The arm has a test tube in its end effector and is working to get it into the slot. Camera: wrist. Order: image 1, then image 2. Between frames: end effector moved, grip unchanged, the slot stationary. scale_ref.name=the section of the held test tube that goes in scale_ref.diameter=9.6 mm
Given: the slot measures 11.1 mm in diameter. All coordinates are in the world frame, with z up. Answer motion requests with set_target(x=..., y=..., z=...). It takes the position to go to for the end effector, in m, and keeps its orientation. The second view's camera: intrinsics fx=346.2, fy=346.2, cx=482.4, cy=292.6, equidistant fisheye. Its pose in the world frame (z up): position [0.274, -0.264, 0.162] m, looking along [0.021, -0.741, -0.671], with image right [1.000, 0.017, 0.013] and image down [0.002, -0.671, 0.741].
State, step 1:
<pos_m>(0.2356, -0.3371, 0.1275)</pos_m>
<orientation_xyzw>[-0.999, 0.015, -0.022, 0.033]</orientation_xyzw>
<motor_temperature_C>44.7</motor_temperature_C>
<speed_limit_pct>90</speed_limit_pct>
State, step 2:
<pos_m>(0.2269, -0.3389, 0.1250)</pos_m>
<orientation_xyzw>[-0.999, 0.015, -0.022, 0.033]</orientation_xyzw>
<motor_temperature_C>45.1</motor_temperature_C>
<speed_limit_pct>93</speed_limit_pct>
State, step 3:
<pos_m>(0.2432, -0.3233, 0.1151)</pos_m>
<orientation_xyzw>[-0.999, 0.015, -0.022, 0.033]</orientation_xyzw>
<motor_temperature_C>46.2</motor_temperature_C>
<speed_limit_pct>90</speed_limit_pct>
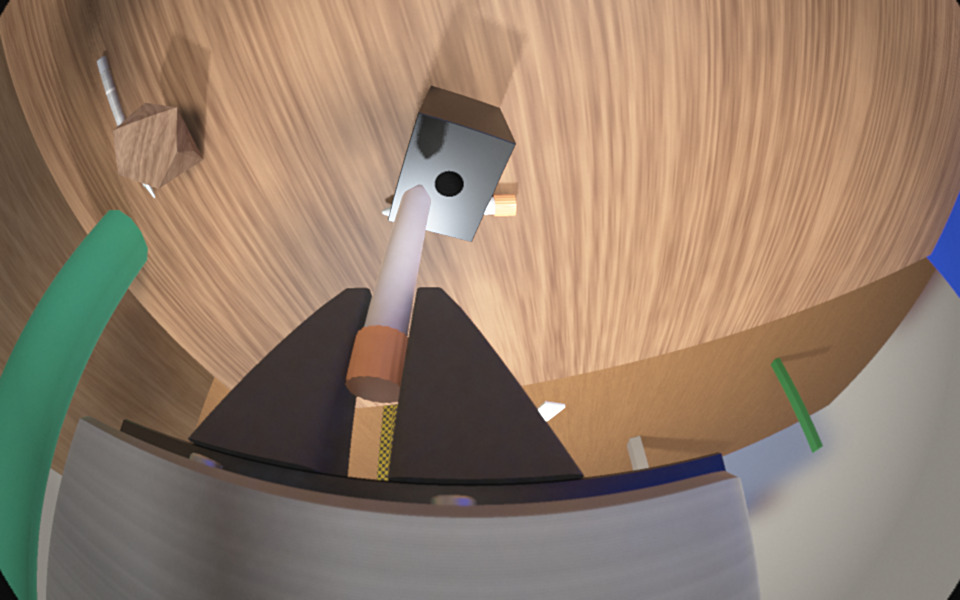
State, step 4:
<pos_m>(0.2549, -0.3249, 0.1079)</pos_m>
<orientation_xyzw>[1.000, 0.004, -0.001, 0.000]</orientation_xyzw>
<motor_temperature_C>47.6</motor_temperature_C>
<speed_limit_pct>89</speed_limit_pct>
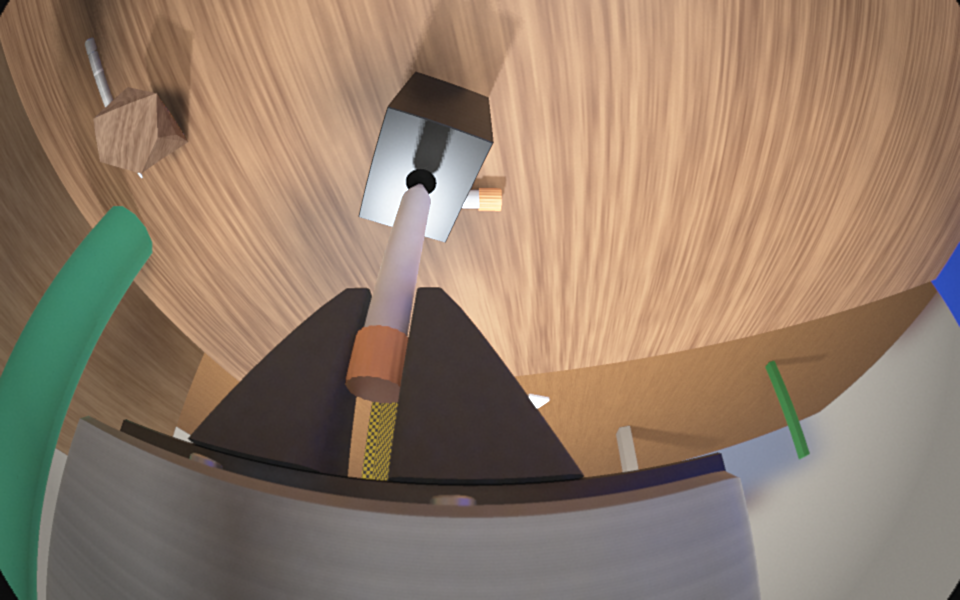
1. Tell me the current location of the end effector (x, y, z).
(0.2549, -0.3249, 0.1079)
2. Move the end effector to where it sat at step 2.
set_target(x=0.2269, y=-0.3389, z=0.1250)
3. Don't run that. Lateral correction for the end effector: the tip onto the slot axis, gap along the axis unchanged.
set_target(x=0.2549, y=-0.3249, z=0.1079)
